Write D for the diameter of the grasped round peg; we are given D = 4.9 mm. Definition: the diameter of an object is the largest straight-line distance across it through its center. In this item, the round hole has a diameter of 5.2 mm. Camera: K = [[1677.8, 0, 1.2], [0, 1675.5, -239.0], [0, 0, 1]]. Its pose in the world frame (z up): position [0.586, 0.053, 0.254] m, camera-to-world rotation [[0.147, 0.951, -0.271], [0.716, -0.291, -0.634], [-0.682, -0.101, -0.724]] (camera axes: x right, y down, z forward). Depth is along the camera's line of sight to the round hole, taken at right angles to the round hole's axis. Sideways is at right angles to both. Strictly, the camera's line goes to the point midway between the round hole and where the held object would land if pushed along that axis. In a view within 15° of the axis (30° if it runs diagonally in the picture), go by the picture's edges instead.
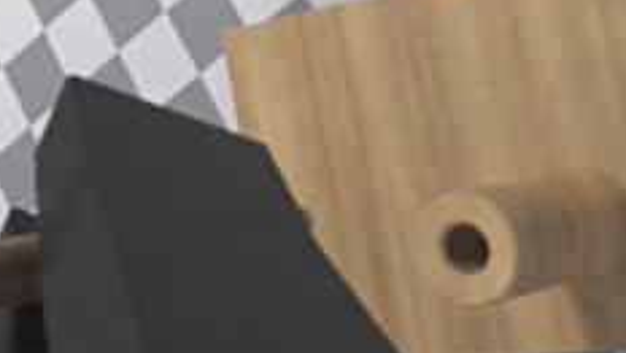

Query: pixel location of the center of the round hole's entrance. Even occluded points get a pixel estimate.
(464,249)
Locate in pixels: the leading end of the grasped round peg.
(300,221)
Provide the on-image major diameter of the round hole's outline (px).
52 px
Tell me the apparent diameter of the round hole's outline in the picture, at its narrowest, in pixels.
43 px
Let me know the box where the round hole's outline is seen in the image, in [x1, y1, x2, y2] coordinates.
[442, 223, 487, 275]
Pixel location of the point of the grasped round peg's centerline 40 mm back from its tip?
(14,271)
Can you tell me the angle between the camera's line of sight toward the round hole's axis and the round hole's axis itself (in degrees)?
29°
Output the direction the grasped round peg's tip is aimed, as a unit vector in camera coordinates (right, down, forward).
[0.68, 0.10, 0.72]
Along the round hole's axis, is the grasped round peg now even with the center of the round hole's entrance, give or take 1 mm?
no
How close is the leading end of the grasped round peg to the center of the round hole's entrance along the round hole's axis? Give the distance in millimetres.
25.4 mm
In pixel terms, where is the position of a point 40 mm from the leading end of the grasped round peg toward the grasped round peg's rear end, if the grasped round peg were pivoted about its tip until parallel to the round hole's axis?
(14,271)
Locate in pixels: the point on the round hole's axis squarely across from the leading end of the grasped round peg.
(333,279)
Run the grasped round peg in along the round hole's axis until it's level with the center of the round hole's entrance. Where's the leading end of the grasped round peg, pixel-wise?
(433,197)
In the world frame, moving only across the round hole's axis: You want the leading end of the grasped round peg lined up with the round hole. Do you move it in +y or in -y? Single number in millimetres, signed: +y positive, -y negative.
2.4
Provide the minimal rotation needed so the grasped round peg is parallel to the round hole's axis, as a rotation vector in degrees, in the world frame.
[0, 0, 0]
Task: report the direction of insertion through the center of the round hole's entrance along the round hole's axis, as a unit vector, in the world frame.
[0.00, 0.00, -1.00]
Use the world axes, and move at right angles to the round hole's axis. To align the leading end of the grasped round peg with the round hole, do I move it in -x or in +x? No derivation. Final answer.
+x
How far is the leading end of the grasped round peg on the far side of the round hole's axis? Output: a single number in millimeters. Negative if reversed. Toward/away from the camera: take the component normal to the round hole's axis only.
2.0
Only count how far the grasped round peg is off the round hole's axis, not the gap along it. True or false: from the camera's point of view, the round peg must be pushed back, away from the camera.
False
